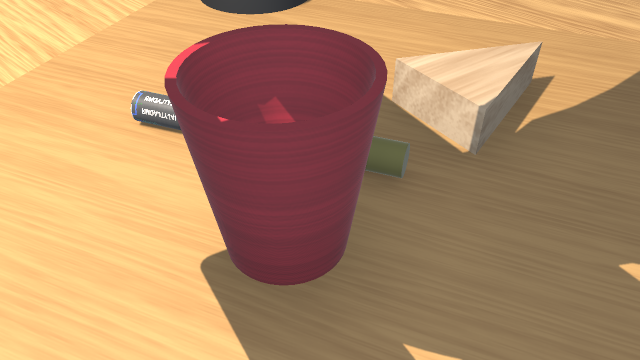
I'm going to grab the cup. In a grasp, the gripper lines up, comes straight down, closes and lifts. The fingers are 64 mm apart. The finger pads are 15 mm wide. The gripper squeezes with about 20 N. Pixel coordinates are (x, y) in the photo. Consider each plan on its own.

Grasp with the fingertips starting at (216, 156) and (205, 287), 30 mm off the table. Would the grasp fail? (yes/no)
yes

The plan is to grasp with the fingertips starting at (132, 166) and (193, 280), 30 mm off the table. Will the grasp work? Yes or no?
No
